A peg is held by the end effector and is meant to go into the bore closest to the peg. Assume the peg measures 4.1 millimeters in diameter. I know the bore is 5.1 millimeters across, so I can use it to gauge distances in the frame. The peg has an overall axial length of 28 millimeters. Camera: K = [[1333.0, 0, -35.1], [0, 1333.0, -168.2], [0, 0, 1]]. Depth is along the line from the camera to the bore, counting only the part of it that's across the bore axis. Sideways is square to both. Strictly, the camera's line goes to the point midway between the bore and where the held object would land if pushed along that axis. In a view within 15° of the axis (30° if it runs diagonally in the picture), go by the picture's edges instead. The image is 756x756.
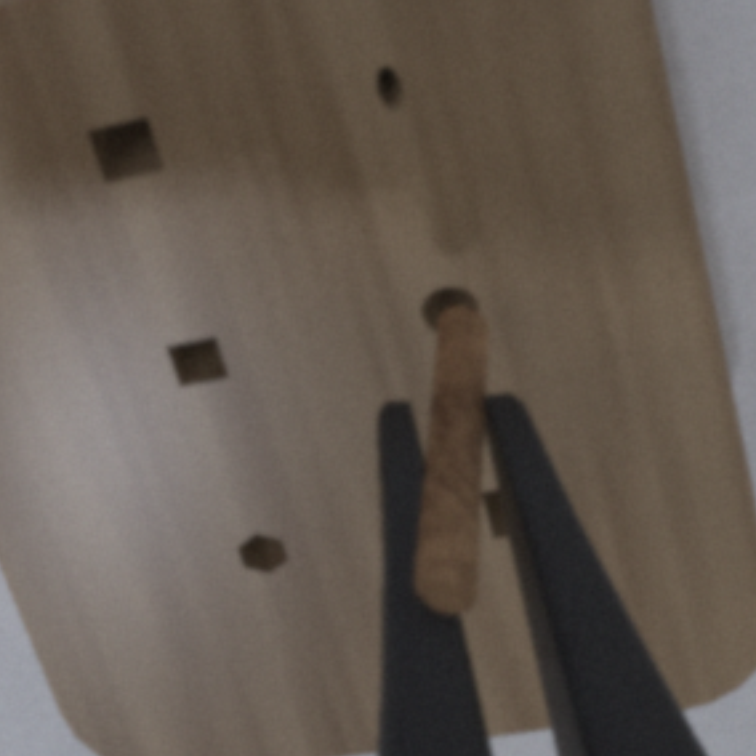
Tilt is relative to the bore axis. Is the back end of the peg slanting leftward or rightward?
It slants leftward.

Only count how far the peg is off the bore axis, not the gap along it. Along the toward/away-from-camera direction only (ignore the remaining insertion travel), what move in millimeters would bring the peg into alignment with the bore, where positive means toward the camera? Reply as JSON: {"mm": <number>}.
{"mm": -3}
